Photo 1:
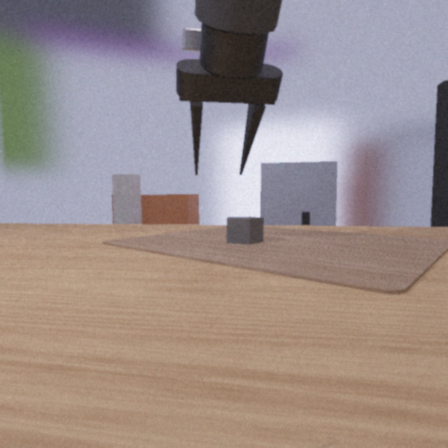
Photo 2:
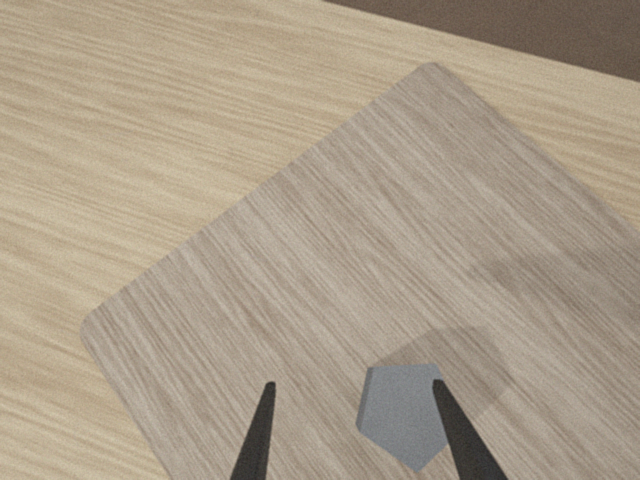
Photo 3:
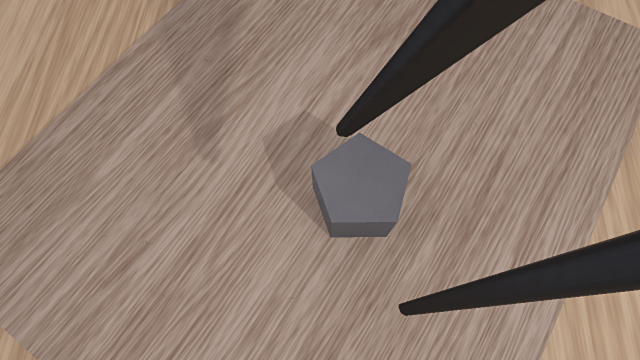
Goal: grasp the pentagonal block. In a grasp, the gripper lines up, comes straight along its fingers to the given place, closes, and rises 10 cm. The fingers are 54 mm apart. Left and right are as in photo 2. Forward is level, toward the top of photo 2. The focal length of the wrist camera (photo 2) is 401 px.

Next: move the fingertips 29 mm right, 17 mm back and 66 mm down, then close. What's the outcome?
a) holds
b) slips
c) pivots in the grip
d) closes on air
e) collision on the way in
a
